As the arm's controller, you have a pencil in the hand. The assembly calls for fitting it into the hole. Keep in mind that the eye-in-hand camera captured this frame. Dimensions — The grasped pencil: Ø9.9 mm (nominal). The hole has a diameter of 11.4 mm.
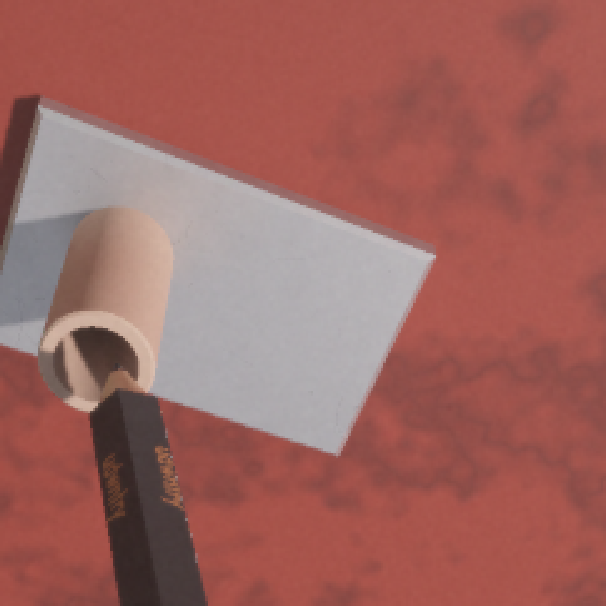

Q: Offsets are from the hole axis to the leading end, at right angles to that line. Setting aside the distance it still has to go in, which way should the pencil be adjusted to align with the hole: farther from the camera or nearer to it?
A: Farther

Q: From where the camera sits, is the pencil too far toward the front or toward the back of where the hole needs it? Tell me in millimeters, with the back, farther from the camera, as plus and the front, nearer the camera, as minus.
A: -1.3 mm

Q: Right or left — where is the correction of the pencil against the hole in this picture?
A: Left

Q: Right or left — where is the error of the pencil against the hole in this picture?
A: Right

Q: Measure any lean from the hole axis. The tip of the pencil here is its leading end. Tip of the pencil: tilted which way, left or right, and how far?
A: 11.6° to the left

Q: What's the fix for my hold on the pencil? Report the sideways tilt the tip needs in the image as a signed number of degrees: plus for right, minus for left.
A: 11.6°

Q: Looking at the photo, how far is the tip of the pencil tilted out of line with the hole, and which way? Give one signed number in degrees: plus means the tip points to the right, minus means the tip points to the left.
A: -11.6°
